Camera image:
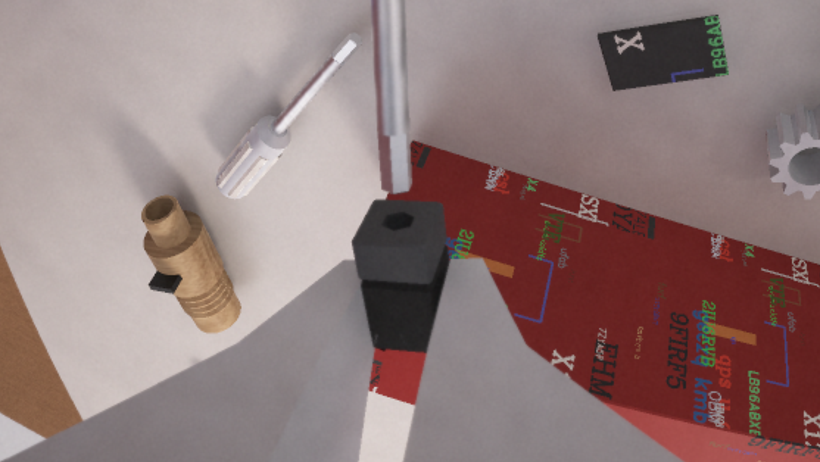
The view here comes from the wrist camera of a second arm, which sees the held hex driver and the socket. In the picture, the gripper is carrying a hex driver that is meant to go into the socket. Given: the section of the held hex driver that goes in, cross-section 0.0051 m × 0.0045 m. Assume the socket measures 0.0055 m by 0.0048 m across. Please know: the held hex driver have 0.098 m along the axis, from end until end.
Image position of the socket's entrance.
[398, 221]

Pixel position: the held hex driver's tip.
[397, 188]

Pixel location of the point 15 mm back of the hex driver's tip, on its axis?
[391, 99]

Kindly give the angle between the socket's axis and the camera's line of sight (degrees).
57

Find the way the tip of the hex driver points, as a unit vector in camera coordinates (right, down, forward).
[-0.03, 0.93, 0.38]

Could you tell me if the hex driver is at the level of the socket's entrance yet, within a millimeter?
No

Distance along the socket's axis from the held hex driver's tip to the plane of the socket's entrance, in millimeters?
4.2 mm

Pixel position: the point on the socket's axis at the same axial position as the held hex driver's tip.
[394, 198]

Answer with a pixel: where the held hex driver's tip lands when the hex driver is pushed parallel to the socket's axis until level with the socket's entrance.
[400, 210]

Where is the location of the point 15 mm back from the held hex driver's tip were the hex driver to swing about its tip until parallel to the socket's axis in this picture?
[385, 102]

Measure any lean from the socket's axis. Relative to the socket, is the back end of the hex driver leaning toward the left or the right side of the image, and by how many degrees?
Toward the right side, 4 degrees

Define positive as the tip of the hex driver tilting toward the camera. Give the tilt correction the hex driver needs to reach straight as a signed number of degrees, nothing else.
-4

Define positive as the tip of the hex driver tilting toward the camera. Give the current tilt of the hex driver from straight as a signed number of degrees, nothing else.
4

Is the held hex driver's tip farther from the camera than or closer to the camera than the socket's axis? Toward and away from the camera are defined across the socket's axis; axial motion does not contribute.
Farther

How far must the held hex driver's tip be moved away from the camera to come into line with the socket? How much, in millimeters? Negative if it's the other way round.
-3.1

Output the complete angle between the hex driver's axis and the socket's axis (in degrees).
6
